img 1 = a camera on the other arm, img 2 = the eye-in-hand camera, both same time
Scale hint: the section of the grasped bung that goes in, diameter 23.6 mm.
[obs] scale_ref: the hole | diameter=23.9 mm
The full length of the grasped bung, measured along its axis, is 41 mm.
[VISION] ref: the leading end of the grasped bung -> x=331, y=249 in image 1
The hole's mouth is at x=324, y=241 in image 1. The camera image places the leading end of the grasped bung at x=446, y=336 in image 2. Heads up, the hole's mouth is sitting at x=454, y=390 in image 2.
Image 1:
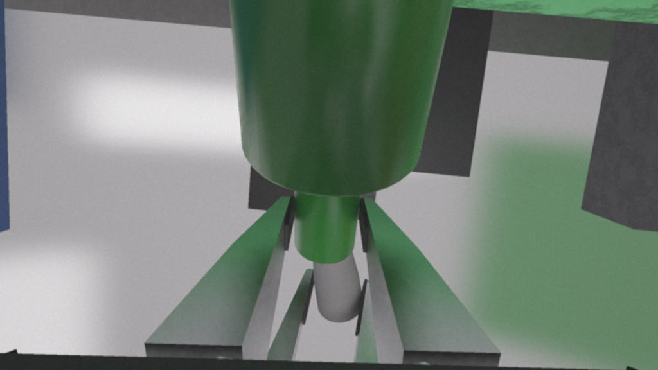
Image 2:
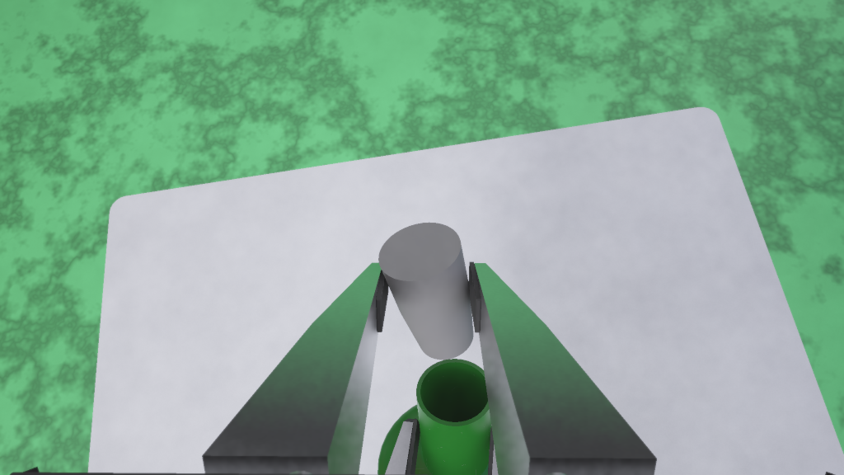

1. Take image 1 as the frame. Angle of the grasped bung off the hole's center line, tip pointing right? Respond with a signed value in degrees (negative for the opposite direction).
-9.7
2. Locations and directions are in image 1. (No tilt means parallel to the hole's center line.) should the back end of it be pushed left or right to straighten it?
left
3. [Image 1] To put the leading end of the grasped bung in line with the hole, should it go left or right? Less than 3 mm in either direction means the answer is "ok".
left
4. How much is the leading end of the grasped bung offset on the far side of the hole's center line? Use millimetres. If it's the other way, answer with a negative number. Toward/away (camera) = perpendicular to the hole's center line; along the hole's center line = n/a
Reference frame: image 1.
11
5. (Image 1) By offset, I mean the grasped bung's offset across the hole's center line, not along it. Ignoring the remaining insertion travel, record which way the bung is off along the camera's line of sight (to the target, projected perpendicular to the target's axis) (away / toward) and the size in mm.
Away, 11 mm
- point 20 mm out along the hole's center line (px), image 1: x=322, y=271
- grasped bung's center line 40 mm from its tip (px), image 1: x=340, y=301
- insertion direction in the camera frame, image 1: [0.05, -0.79, -0.61]
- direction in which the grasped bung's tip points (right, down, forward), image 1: [-0.12, -0.80, -0.59]
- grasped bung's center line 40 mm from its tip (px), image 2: x=420, y=252
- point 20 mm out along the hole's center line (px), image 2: x=453, y=355
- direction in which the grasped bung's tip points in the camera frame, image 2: [0.22, 0.74, 0.64]
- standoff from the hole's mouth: 16 mm
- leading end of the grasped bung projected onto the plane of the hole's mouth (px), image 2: x=447, y=364
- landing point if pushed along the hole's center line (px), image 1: x=333, y=225
